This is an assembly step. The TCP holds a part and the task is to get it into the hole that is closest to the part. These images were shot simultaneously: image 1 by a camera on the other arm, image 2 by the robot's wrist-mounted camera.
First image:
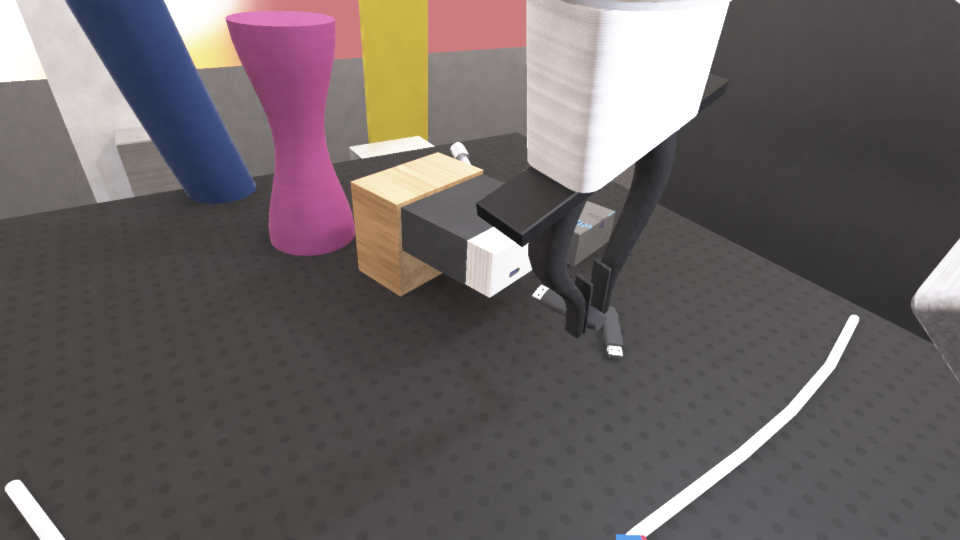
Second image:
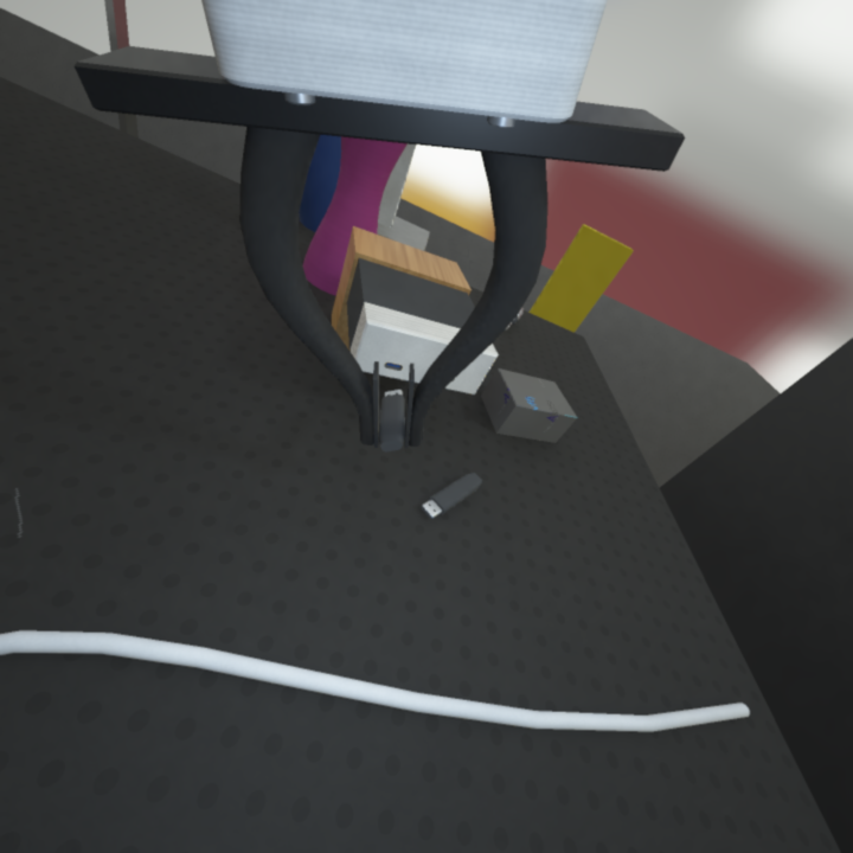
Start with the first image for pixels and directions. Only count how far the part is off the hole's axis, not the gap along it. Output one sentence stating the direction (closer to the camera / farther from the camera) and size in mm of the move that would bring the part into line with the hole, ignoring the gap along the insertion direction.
Move it 1 mm closer to the camera.
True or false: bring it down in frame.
False
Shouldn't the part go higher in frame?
Yes
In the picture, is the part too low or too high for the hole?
It's too low in the picture.
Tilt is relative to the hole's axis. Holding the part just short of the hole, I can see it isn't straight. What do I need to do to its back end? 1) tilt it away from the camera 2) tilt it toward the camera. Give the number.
1
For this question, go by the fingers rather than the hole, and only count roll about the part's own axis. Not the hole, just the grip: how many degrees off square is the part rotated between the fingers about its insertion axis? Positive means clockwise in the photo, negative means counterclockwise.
-15°
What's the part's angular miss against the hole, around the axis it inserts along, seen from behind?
31 degrees counterclockwise
